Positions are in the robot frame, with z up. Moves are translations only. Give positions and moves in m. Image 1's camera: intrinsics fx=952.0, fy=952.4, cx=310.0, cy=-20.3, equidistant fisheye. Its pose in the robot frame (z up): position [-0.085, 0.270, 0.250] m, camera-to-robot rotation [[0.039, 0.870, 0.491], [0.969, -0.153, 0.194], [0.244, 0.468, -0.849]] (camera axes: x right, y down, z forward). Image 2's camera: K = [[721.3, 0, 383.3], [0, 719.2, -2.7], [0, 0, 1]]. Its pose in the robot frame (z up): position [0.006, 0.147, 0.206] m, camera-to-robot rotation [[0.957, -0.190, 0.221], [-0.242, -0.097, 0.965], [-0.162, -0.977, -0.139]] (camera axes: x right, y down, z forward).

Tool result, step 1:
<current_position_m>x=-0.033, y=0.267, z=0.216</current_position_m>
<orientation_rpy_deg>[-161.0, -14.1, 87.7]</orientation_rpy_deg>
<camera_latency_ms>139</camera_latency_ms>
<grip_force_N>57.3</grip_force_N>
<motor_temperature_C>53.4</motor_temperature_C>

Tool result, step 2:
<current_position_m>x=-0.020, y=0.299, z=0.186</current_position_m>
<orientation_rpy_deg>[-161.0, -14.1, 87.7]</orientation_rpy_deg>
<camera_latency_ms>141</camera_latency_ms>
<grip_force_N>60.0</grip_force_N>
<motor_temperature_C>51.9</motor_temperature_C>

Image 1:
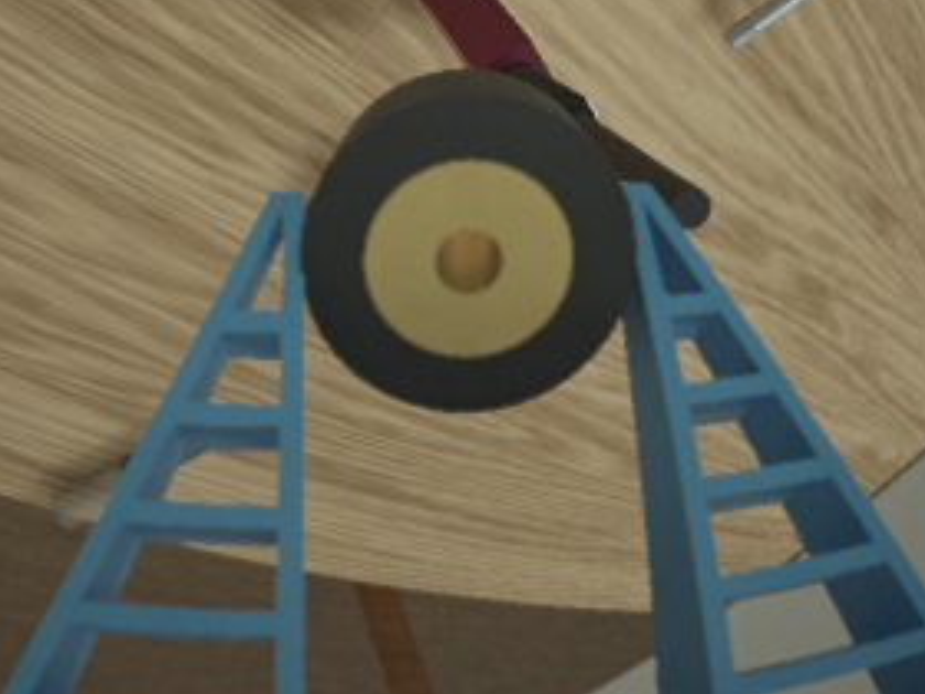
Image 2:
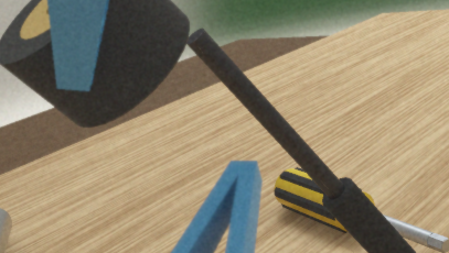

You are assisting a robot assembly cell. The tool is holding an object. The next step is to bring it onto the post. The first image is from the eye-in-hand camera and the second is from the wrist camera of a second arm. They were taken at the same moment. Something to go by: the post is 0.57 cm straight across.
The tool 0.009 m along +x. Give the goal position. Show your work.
Now at x=-0.020, y=0.299, z=0.186
Move by x=0.009, y=0.000, z=0.000
x: -0.020 + 0.009 = -0.011
y: 0.299 + 0.000 = 0.299
z: 0.186 + 0.000 = 0.186
=> x=-0.011, y=0.299, z=0.186
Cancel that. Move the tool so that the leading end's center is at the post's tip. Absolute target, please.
x=-0.008, y=0.332, z=0.185
